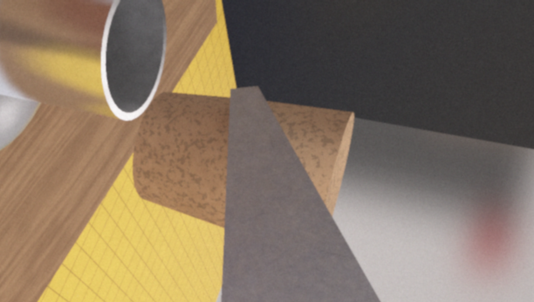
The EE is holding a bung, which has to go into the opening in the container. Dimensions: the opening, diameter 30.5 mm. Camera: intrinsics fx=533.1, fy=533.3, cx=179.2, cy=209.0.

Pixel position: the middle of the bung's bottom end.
(158, 147)
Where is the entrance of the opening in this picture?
(137, 51)
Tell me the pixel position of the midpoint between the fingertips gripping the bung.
(245, 161)
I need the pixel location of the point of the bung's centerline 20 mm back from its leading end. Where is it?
(236, 164)
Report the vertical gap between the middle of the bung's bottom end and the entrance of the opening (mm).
10.9
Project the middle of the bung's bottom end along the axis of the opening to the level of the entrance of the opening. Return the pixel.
(119, 138)
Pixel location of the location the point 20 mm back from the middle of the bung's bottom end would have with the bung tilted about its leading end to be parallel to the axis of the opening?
(236, 164)
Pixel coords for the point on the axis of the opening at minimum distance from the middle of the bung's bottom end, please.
(177, 57)
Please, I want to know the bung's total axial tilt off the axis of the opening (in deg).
0
